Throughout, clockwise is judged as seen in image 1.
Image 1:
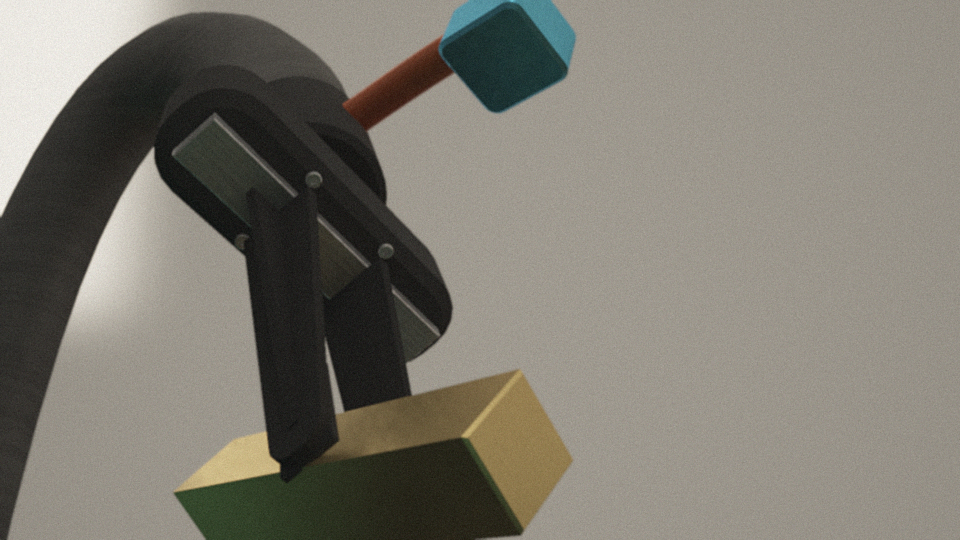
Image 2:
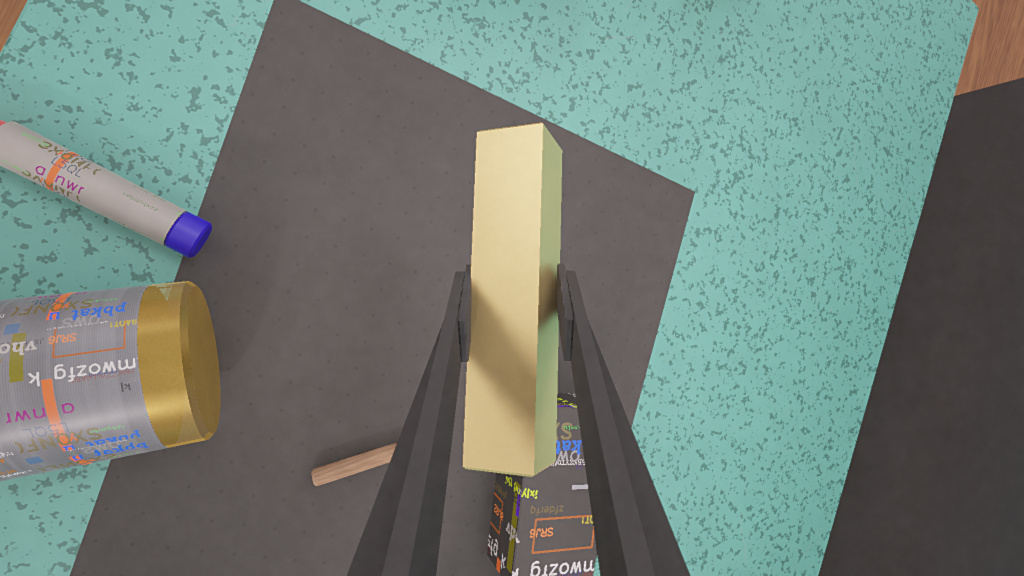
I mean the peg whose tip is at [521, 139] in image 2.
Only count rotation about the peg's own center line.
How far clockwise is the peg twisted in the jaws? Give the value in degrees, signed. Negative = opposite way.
20
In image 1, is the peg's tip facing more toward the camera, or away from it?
toward
